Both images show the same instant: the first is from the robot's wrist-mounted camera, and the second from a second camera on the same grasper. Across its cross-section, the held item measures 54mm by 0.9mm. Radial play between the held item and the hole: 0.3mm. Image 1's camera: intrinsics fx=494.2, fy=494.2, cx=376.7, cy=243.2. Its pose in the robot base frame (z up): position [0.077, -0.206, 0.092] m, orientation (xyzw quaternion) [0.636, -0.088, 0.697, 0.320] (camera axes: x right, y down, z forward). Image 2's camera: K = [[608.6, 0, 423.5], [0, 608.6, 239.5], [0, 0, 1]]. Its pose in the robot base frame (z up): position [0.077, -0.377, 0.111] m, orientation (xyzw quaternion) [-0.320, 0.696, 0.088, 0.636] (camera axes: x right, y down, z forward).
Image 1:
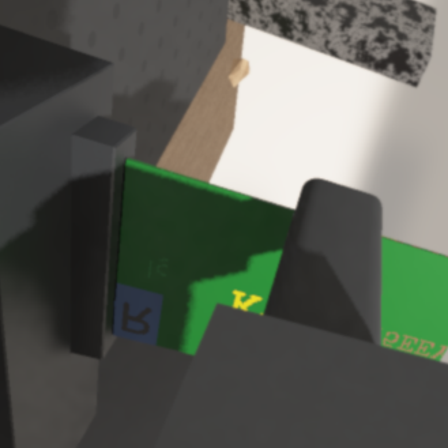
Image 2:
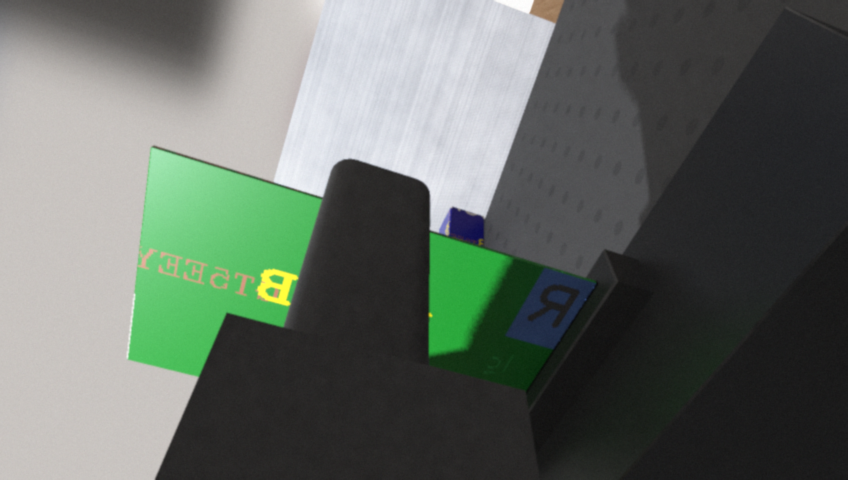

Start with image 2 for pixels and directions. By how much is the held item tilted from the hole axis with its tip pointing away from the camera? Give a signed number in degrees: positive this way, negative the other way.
0
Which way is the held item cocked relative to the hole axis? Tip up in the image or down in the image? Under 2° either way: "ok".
ok
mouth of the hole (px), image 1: [118, 256]
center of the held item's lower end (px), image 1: [119, 256]
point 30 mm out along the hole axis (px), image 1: [242, 290]
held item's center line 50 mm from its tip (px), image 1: [320, 311]
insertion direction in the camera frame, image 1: [-0.94, -0.28, -0.17]
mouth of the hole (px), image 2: [538, 373]
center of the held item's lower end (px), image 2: [537, 373]
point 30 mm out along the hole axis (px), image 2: [409, 338]
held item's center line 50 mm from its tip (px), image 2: [316, 313]
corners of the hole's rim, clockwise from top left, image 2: [594, 282], [596, 287], [491, 447], [491, 442]
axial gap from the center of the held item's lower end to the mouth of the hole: 0.2 mm
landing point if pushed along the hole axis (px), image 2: [538, 373]
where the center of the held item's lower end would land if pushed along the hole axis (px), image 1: [118, 256]
